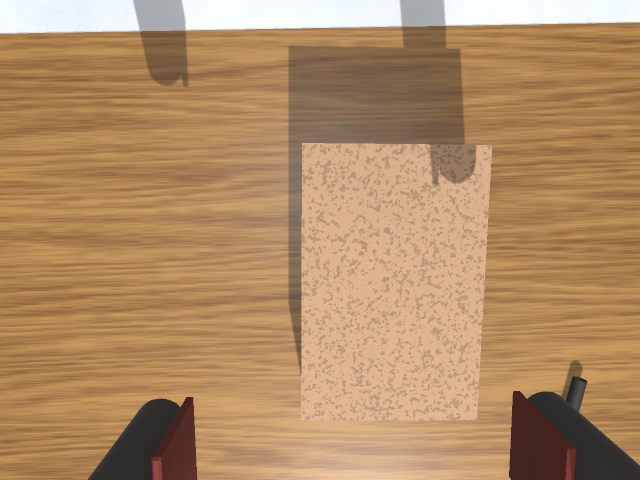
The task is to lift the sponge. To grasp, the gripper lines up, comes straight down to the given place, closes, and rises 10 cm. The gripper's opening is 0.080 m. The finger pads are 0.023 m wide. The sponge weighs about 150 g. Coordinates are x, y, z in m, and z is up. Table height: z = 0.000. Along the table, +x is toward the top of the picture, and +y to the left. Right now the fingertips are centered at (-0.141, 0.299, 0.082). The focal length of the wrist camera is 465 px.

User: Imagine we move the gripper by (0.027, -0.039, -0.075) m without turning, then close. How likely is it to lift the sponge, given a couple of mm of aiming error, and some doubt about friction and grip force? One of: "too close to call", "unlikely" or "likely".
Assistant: unlikely

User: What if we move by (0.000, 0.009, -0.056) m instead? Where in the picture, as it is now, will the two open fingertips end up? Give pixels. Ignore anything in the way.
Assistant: (207, 356) and (422, 353)

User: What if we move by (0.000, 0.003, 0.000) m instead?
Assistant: (183, 440) and (498, 433)

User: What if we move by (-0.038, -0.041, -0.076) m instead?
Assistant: (339, 421) and (524, 418)

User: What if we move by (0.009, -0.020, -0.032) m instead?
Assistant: (282, 358) and (530, 353)

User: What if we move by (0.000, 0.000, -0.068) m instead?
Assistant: (237, 345) and (438, 341)

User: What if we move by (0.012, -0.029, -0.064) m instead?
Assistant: (312, 319) and (517, 316)
